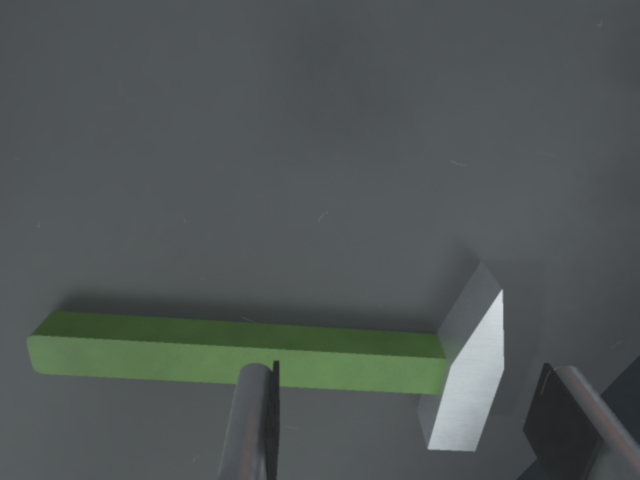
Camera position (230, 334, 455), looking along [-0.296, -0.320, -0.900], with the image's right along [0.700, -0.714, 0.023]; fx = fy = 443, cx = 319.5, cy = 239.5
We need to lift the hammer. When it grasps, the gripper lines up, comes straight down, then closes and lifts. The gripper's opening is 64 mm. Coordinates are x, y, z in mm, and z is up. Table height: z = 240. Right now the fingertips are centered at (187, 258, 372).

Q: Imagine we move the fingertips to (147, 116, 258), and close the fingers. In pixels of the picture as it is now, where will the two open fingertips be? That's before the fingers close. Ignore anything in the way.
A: (418, 408) and (521, 409)

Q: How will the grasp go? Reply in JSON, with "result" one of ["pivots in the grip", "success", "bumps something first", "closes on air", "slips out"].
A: {"result": "success"}
